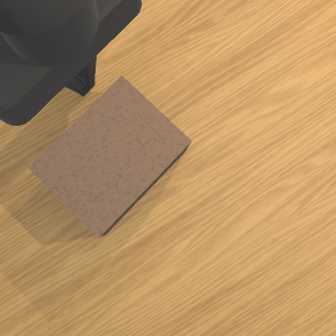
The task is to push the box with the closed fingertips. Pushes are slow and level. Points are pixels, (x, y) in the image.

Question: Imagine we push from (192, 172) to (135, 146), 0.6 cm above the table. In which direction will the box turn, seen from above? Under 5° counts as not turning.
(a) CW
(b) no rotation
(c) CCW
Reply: c

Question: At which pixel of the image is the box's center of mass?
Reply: (113, 159)

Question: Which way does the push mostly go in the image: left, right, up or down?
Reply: left
